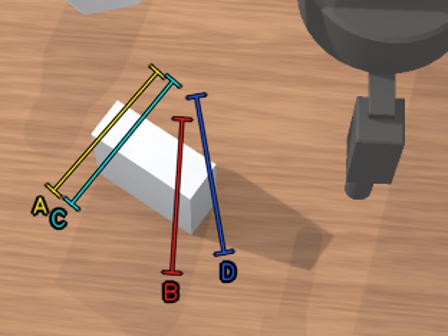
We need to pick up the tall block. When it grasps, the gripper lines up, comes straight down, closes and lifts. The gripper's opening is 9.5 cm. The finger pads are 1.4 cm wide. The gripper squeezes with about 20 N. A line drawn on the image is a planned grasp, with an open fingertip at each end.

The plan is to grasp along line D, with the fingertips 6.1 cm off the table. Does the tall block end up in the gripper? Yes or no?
No
